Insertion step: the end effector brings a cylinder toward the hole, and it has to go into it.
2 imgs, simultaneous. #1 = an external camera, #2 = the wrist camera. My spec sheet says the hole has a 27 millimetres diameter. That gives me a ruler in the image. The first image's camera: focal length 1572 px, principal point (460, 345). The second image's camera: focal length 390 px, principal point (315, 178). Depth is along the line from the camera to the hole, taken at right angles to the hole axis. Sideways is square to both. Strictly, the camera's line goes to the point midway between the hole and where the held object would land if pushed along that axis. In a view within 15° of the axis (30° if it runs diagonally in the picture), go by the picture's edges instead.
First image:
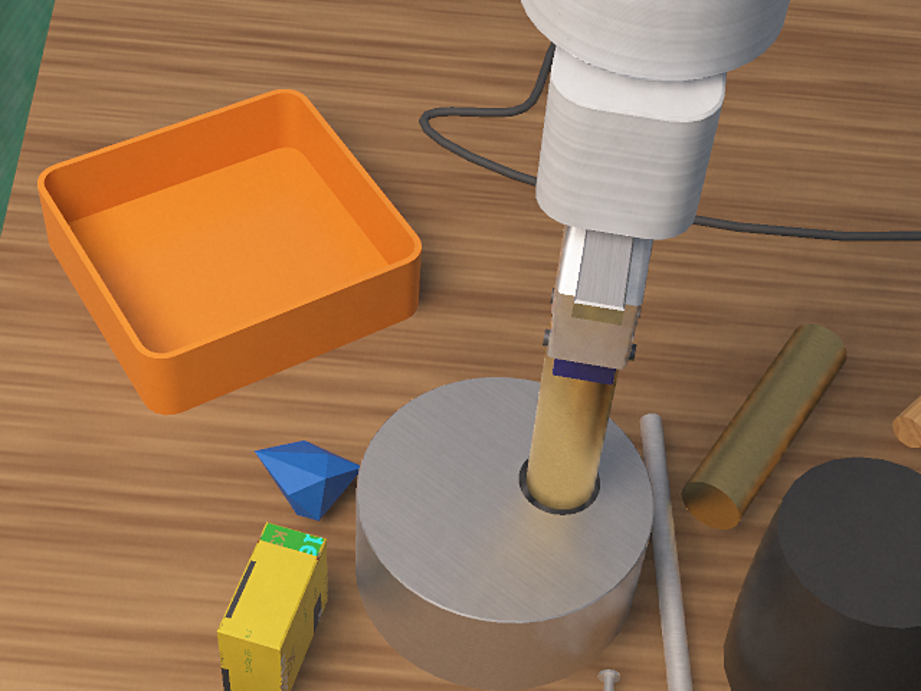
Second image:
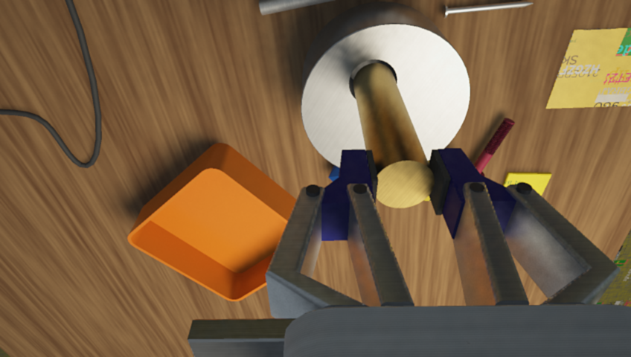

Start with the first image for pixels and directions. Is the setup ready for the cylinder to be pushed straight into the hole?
Yes. It's lined up and straight, so slide it straight in.
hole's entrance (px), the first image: (559, 480)
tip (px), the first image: (560, 481)
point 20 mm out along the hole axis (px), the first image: (566, 444)
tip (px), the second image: (373, 82)
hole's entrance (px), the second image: (373, 83)
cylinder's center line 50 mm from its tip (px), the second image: (387, 128)
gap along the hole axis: 0.2 mm
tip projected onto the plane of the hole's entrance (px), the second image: (373, 82)
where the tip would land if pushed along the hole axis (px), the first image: (560, 481)
